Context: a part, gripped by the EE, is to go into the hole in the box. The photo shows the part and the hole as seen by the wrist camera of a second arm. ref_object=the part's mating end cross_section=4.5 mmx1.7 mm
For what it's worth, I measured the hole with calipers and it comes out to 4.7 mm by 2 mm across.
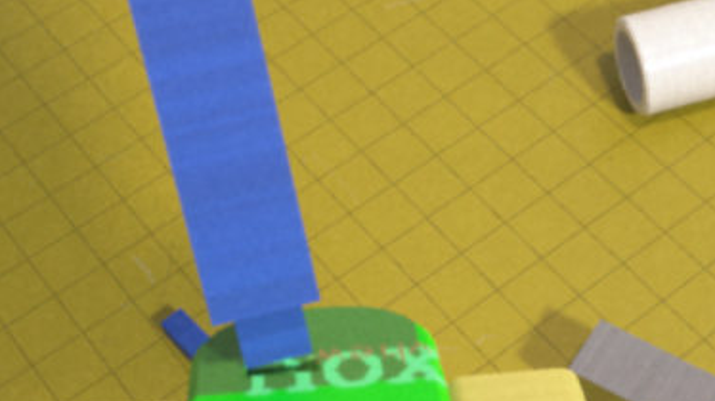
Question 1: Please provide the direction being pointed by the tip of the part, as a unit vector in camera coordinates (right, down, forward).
[0.18, 0.92, 0.34]
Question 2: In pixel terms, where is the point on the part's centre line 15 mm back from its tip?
[227, 145]
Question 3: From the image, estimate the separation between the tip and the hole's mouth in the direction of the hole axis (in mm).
0.8 mm
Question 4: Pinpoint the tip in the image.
[278, 355]
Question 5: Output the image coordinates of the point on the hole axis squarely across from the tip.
[280, 355]
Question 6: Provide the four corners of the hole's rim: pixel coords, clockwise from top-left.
[245, 361], [315, 356], [316, 369], [245, 375]
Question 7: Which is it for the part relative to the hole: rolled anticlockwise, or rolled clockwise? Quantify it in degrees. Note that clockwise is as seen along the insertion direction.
anticlockwise, 4°
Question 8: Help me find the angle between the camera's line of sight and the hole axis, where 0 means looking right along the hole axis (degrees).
63°
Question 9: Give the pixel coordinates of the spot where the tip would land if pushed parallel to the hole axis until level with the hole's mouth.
[279, 365]
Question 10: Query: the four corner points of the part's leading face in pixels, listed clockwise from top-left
[245, 358], [310, 342], [312, 353], [246, 369]
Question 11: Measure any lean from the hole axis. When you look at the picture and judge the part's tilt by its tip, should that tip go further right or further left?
The tip should go further left.
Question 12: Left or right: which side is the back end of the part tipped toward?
Left
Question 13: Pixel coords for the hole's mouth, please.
[281, 365]
